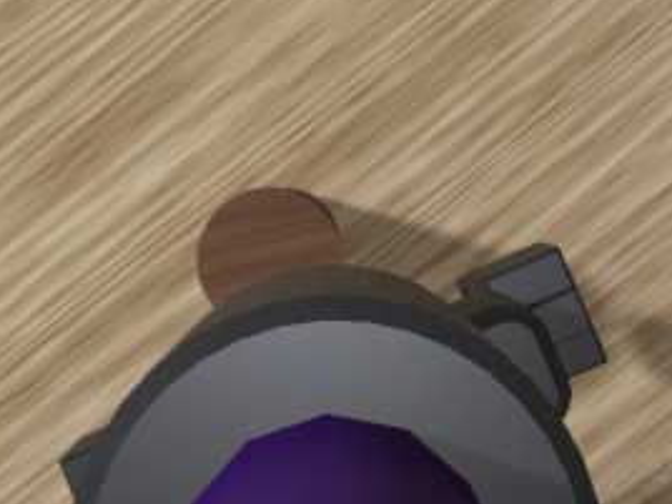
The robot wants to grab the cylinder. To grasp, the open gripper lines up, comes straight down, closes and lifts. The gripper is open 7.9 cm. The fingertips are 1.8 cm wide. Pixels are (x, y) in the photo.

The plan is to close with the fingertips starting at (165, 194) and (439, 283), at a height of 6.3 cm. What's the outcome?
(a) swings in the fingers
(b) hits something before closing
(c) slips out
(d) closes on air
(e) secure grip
e
